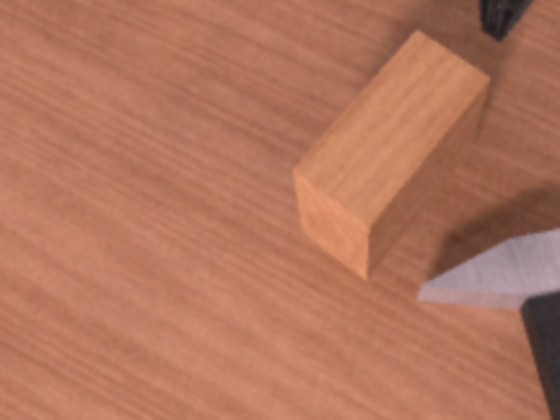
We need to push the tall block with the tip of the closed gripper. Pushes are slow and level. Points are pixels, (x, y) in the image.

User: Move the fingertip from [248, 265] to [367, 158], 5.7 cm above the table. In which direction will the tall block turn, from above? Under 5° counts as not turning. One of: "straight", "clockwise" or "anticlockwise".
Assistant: straight
